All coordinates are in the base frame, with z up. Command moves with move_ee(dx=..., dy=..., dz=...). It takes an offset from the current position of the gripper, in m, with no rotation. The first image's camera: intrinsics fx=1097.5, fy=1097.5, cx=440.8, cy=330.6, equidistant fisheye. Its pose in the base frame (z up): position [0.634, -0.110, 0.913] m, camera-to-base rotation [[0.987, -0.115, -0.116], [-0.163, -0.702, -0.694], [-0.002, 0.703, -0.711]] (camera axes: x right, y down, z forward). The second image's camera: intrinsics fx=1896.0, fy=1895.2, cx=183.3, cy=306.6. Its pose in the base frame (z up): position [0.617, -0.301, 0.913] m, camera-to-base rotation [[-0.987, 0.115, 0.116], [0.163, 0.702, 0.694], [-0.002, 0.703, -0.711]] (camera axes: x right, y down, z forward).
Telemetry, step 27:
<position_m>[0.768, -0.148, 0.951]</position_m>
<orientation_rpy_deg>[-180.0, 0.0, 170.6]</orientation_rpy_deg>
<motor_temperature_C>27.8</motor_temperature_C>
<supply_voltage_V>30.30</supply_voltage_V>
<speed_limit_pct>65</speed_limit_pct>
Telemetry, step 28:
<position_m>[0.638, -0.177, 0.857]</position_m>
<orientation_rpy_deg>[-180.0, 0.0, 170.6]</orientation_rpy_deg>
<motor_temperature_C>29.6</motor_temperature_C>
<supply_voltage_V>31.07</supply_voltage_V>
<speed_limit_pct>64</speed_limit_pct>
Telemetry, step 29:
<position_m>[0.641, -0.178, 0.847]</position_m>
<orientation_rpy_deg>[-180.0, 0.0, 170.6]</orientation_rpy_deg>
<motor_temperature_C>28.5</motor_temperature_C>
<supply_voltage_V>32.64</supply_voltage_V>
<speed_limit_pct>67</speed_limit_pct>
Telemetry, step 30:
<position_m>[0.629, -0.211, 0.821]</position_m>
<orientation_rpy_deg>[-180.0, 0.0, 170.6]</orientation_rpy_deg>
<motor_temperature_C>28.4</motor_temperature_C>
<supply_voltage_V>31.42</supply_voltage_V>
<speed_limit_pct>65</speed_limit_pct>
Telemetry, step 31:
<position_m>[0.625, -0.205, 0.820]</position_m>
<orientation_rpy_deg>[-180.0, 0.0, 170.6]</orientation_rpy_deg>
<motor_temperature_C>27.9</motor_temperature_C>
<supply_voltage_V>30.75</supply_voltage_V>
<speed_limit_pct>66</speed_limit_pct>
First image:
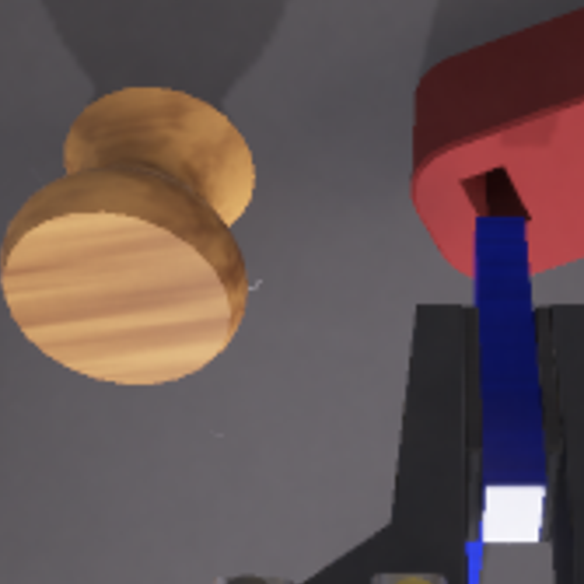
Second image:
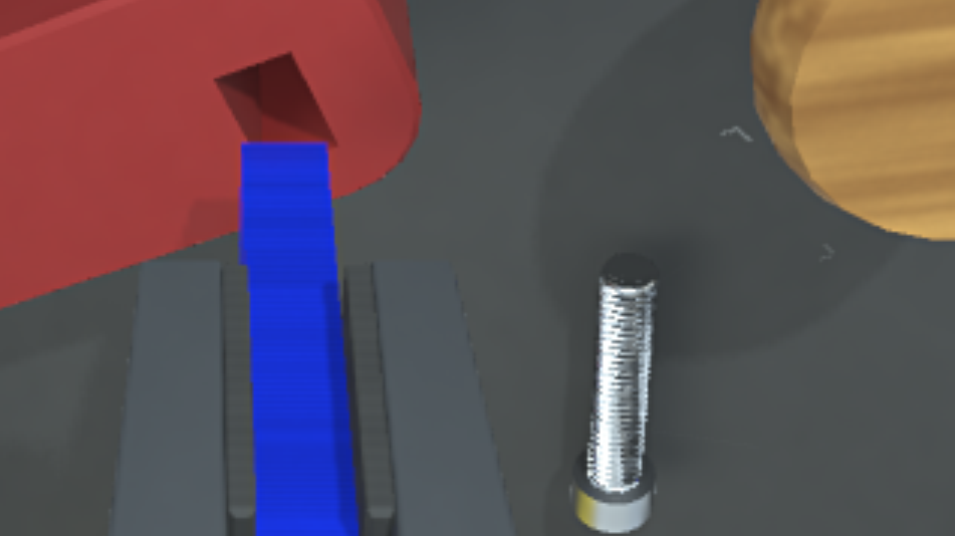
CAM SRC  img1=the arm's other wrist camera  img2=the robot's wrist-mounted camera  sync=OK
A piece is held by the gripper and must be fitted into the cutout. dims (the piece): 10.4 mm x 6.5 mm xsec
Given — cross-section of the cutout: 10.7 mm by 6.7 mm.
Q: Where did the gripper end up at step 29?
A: [0.641, -0.178, 0.847]
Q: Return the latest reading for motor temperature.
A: 27.9 C
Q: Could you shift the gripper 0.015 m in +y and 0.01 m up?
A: move_ee(dx=0.000, dy=0.015, dz=0.010)
